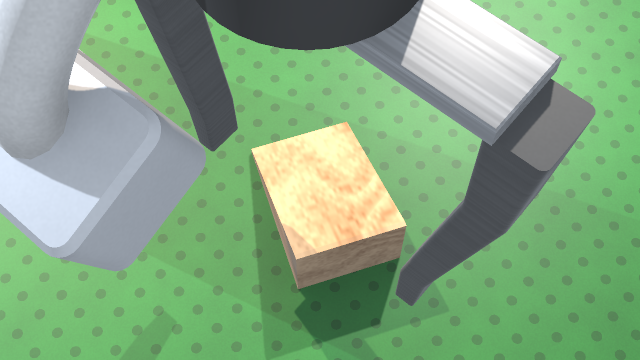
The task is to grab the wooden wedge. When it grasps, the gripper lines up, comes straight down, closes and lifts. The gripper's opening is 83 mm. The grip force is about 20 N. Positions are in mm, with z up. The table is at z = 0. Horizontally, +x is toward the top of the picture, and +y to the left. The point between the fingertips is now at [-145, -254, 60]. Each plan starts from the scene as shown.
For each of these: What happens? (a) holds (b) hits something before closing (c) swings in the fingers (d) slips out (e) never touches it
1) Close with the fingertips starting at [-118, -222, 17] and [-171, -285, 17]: d
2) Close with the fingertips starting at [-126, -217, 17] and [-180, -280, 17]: d
